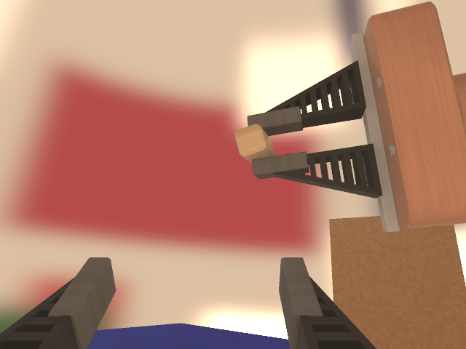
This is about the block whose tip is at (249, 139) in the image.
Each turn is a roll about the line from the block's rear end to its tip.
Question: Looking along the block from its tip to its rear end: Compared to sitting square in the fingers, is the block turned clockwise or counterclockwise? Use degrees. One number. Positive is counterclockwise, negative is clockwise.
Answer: 10

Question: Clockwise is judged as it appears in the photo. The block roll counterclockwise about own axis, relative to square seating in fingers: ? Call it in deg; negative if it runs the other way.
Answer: 10
